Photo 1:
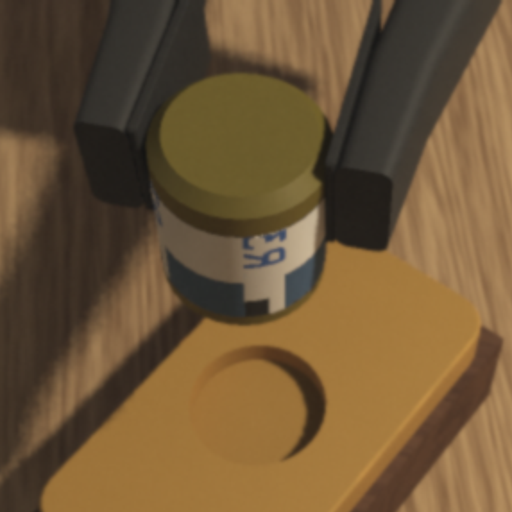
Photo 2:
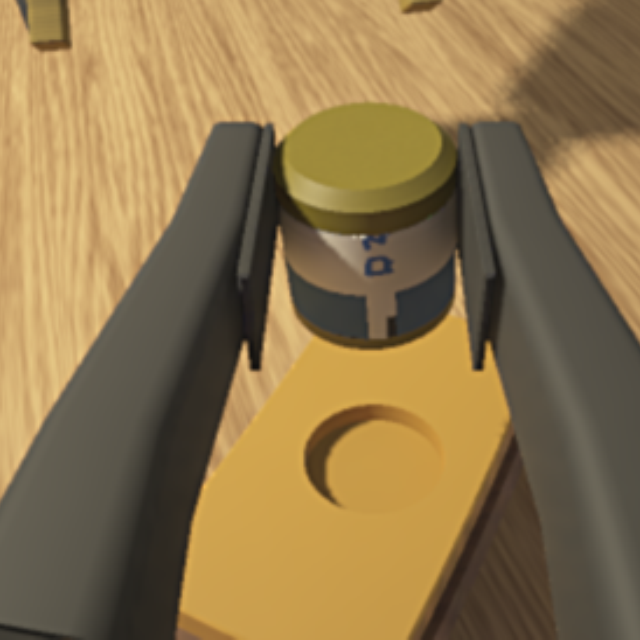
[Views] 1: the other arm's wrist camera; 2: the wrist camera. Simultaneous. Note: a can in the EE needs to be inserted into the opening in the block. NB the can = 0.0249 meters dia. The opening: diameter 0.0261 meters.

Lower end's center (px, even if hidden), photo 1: (244, 264)
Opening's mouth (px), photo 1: (257, 403)
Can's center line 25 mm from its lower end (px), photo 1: (241, 155)
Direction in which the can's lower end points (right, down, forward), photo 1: [-0.04, 0.45, 0.89]
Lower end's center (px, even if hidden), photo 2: (373, 299)
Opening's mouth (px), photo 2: (374, 456)
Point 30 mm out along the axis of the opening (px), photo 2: (375, 352)
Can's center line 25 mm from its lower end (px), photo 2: (364, 168)
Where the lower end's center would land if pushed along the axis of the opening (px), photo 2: (372, 460)
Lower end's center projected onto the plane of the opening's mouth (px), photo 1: (260, 400)

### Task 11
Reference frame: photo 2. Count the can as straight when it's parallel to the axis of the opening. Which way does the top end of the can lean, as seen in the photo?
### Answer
Left

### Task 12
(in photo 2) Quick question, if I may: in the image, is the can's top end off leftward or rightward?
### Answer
It is off 3.0° leftward.

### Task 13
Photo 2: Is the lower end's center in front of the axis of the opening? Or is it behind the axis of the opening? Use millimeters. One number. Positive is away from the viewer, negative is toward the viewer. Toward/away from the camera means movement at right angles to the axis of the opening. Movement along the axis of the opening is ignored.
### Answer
-0.9

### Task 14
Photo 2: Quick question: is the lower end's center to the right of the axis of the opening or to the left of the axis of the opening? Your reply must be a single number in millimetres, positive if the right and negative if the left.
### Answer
-0.3

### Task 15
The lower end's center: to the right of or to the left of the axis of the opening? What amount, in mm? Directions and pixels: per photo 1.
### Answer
Right, 0.6 mm

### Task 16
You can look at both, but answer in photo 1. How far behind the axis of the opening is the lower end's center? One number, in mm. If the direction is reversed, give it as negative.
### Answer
0.7

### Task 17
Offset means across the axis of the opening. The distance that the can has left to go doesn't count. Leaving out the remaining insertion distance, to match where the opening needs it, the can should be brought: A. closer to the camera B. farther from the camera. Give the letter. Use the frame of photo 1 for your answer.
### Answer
A
